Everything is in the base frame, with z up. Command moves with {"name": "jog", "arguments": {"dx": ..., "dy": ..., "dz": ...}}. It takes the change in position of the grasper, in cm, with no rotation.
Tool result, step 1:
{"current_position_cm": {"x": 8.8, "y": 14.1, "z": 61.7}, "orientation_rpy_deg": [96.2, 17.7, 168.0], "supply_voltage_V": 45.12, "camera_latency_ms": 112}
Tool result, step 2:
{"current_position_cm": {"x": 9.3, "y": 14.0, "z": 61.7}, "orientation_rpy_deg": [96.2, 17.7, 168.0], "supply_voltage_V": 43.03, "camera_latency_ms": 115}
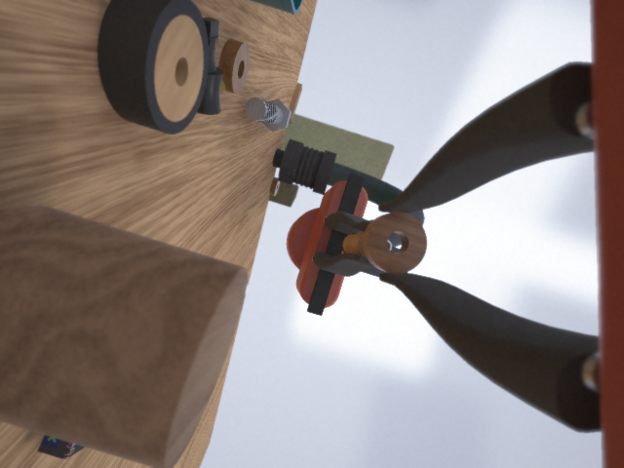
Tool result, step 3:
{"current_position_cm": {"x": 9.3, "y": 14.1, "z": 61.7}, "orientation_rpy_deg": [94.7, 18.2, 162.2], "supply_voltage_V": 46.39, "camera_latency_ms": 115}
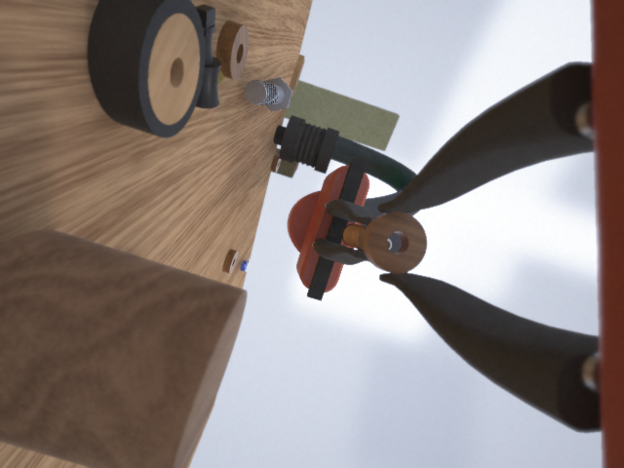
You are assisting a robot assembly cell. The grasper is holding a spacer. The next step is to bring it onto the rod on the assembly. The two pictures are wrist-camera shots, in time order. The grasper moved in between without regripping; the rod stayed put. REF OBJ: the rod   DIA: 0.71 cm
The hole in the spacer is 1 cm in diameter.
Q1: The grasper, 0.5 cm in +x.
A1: {"name": "jog", "arguments": {"dx": 0.5, "dy": 0.0, "dz": 0.0}}
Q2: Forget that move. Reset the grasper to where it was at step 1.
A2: {"name": "jog", "arguments": {"dx": -0.5, "dy": 0.0, "dz": 0.0}}
